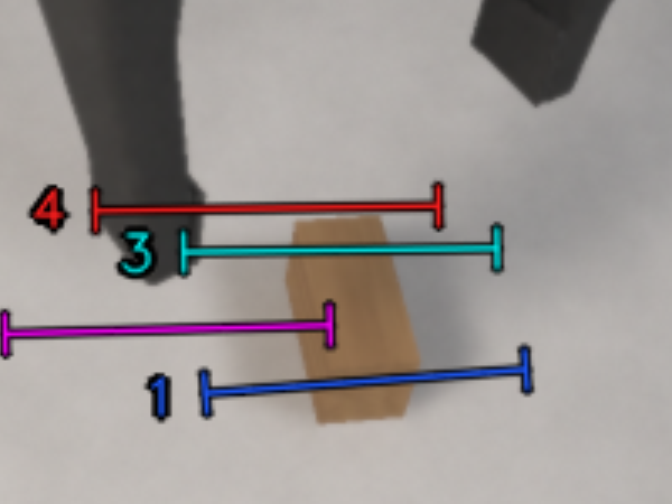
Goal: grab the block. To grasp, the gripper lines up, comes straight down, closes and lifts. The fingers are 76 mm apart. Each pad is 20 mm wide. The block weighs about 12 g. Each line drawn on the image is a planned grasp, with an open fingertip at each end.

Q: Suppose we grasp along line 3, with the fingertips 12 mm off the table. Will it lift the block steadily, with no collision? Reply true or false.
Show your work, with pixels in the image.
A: Open fingertips: (183, 252) and (497, 248)
Way in: clear.
The fingers overlap it by 11 mm from their tips.
Width at the pads: 20 mm
Once gripped, the pads press on it head-on.
Weight: about 12 g
Center of mass: (349, 318), 18 mm horizontally from the middle of where it's gripped
The pads can hold that.
Answer: true
